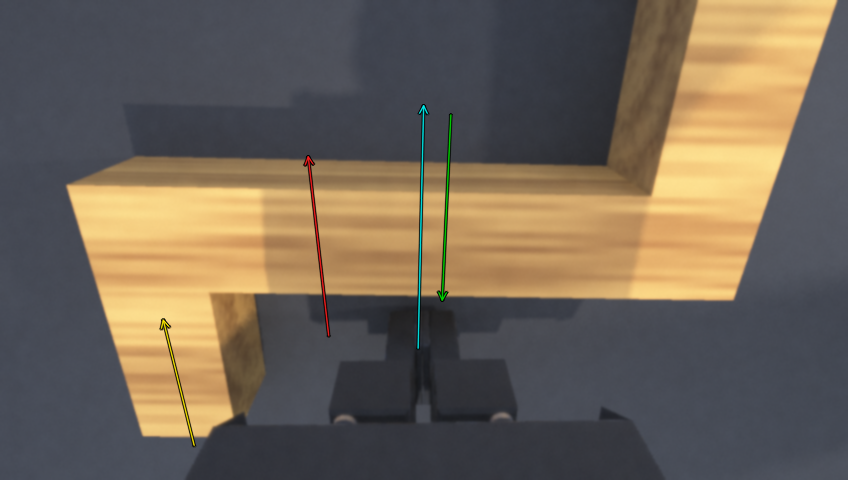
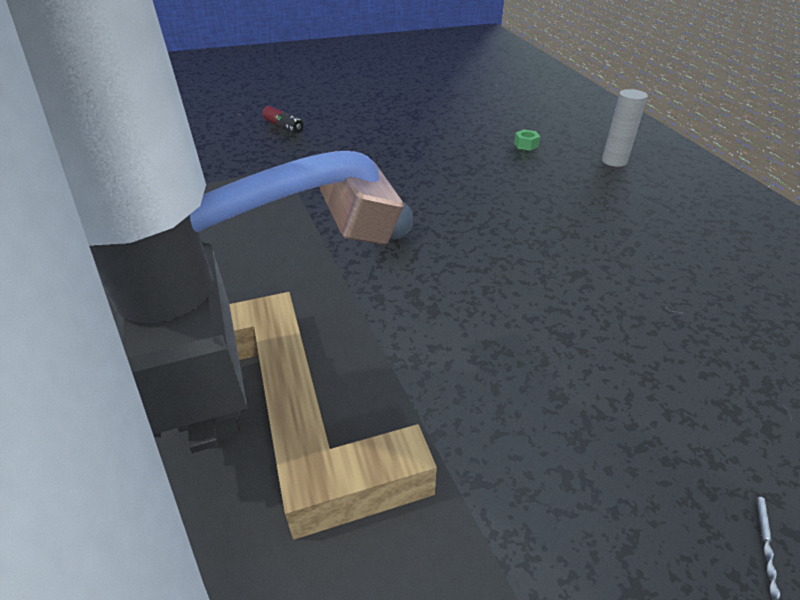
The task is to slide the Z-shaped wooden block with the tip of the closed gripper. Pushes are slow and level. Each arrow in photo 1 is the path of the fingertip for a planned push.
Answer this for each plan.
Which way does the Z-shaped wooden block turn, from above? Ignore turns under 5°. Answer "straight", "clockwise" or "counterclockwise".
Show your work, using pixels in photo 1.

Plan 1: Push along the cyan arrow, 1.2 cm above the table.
Center of mass: (421, 225)
Path: (418, 348) to (423, 105)
The line of the push goes through the center of mass.
That leaves almost no lever to turn it.
Answer: straight
